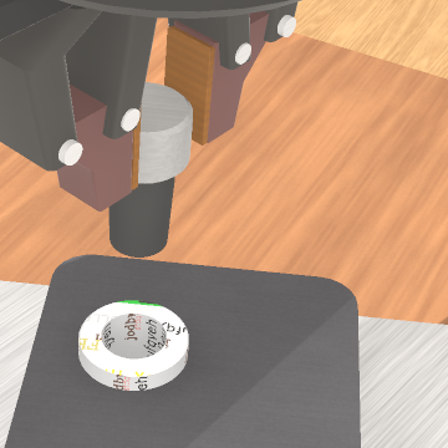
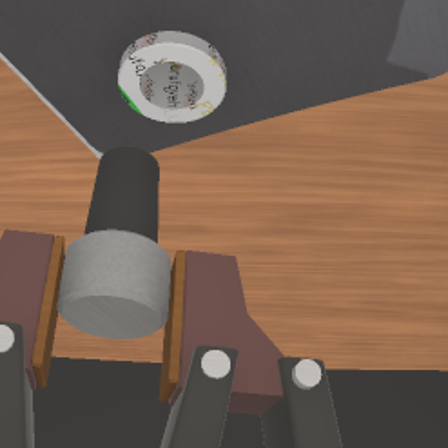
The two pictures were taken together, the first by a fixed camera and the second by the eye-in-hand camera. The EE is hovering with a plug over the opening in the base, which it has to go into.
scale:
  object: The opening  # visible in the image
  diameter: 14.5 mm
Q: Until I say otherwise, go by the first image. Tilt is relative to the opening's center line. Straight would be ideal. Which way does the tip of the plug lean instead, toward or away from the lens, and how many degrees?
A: Away from the lens, 2°
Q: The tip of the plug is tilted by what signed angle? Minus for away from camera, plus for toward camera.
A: -2°
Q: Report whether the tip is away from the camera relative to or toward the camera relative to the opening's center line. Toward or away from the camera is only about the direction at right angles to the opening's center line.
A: Away
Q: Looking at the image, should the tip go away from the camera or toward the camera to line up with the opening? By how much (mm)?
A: 9.2 mm toward
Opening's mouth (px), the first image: (134, 335)
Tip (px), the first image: (138, 238)
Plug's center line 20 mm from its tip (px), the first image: (142, 165)
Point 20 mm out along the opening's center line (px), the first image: (136, 266)
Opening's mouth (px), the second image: (171, 86)
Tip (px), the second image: (129, 167)
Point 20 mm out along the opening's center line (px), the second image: (165, 152)
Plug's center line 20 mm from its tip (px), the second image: (119, 247)
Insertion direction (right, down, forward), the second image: [0.13, -0.89, 0.44]
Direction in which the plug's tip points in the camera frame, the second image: [0.11, -0.88, 0.46]
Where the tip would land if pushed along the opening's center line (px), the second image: (138, 101)
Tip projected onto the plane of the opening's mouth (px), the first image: (135, 307)
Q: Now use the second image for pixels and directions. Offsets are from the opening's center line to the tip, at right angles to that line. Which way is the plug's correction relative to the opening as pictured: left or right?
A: Right
